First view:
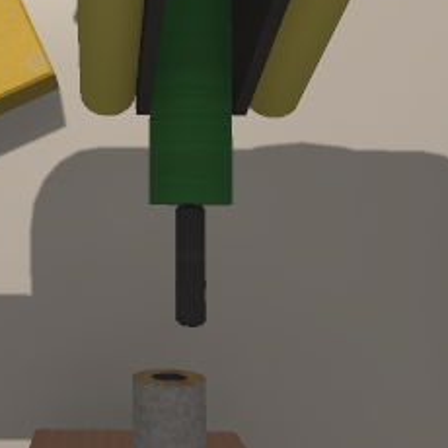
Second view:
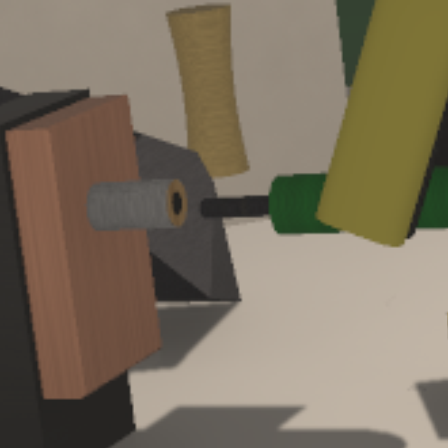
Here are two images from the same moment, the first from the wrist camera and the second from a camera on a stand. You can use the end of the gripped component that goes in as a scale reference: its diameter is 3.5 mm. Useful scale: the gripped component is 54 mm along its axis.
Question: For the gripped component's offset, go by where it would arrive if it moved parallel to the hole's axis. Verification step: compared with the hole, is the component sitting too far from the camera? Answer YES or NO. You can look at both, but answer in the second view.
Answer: NO

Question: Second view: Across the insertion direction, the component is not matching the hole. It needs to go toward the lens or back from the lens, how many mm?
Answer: Back from the lens, 2.4 mm.

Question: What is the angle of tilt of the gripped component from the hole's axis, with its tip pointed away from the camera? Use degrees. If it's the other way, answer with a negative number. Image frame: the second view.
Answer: 0.0

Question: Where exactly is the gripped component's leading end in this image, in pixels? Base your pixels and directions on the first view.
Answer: [190, 325]

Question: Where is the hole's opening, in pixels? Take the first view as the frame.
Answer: [169, 377]

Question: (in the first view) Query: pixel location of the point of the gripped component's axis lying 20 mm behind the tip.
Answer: [190, 153]

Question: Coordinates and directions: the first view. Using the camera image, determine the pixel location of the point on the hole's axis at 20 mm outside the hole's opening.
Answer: [169, 201]

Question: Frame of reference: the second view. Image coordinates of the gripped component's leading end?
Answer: [202, 208]

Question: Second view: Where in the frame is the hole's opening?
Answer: [176, 203]

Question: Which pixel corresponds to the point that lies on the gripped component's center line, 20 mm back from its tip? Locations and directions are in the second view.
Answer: [314, 203]

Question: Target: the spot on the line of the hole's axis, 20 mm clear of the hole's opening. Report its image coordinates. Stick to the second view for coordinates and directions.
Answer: [287, 198]

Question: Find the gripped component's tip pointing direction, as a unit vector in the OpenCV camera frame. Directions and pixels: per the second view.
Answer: [-0.84, 0.03, 0.54]

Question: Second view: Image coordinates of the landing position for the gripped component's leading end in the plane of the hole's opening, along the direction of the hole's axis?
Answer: [170, 210]

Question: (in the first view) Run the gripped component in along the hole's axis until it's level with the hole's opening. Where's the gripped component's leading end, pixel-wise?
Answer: [190, 376]

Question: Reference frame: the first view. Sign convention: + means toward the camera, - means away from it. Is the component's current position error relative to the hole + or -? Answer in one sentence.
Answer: The error is -.

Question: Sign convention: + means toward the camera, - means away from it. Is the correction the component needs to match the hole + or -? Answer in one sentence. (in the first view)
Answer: The correction is +.
